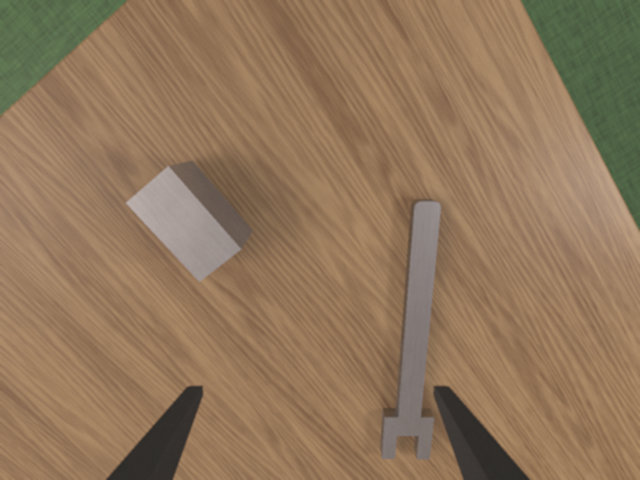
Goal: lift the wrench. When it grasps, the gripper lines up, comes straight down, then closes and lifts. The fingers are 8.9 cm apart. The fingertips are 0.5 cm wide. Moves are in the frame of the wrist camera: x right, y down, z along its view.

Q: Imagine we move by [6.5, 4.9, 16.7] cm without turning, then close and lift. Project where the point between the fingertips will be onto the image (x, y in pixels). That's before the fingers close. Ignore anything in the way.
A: [398, 370]

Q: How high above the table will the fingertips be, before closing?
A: 1.8 cm

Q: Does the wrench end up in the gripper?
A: No
